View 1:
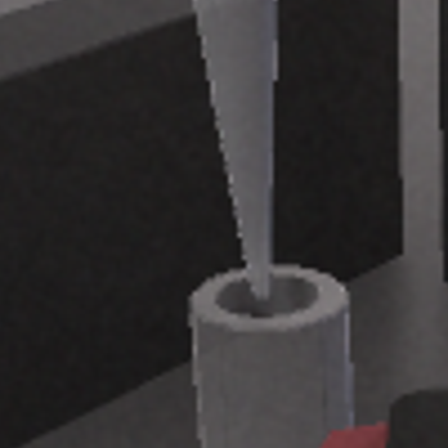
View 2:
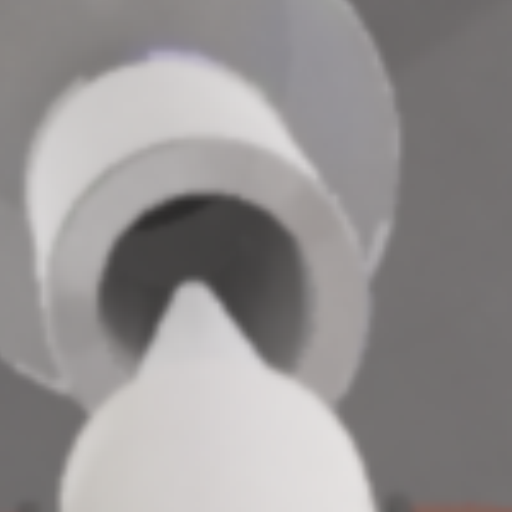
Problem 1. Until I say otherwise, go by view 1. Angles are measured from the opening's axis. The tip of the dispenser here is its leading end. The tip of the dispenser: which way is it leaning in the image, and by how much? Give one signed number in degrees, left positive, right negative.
-2°
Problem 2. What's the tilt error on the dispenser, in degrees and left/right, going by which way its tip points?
2° right
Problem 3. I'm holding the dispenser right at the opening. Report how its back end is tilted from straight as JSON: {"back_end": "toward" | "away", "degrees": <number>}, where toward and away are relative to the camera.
{"back_end": "toward", "degrees": 2}
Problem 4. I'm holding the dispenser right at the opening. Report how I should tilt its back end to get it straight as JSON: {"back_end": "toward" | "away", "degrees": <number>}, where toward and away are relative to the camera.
{"back_end": "away", "degrees": 2}
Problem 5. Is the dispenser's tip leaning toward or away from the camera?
It's leaning away from the camera.
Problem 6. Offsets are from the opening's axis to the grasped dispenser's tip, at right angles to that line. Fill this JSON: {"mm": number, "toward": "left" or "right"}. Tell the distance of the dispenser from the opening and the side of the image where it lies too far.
{"mm": 0.7, "toward": "left"}
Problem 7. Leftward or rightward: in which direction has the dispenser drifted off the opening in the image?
Leftward
